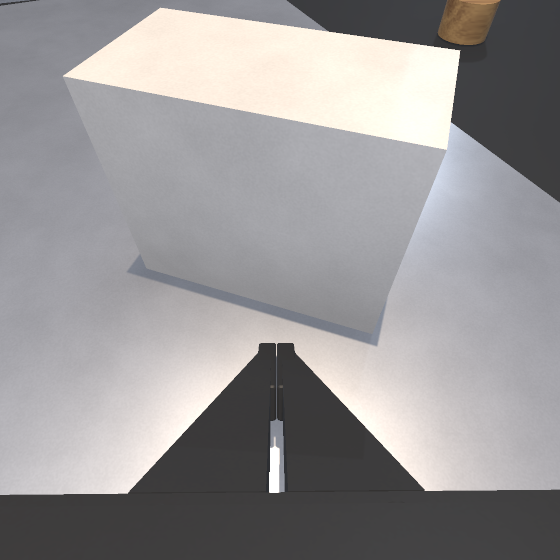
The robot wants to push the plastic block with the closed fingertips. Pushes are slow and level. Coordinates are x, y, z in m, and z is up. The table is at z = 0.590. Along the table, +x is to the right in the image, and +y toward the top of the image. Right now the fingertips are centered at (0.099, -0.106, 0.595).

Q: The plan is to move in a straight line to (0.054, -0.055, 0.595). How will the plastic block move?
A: It slides, and turns clockwise by about 15° (seen from above).

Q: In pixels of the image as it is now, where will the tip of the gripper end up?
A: (172, 248)

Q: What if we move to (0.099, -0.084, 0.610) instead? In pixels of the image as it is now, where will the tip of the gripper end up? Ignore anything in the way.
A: (276, 281)
